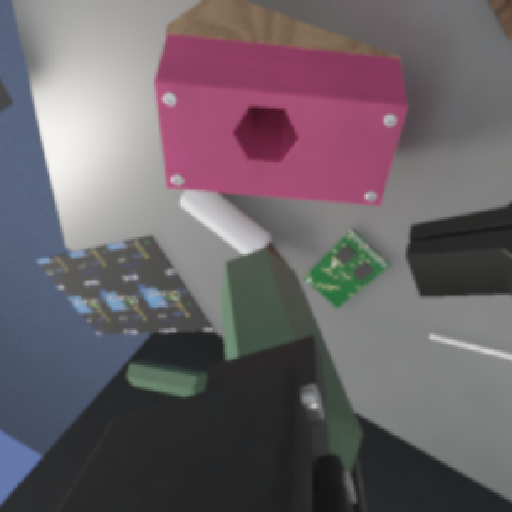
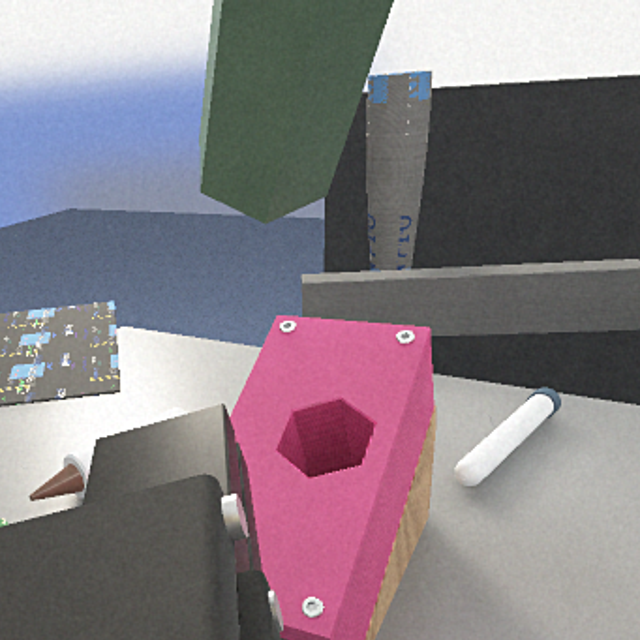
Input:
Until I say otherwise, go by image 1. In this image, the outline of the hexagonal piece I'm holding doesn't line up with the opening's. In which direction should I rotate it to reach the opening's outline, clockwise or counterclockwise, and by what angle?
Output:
Clockwise, 23°.

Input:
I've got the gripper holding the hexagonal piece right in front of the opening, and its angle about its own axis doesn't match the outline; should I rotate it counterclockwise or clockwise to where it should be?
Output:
Rotate it 23° clockwise.

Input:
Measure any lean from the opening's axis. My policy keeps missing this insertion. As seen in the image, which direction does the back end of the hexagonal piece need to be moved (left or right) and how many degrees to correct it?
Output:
Left, 7 degrees

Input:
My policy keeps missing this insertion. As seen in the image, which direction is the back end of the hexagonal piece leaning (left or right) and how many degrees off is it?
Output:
Right, 7 degrees

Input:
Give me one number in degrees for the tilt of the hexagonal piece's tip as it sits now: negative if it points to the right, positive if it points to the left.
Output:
+7°

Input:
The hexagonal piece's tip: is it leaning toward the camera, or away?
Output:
away

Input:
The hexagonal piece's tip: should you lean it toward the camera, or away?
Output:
toward

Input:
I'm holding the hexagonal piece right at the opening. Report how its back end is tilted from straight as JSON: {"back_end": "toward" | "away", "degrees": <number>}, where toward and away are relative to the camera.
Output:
{"back_end": "toward", "degrees": 25}
